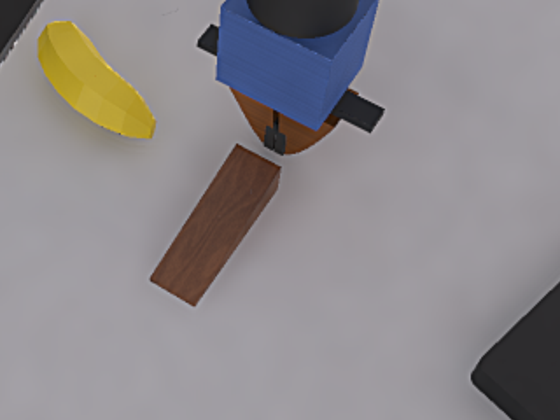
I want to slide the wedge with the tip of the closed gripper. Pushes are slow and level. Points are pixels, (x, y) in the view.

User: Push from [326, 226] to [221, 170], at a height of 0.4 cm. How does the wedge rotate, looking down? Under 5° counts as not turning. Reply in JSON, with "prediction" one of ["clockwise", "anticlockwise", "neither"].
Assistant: {"prediction": "anticlockwise"}

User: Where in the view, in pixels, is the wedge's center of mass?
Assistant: [226, 211]

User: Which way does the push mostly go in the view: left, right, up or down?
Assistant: left
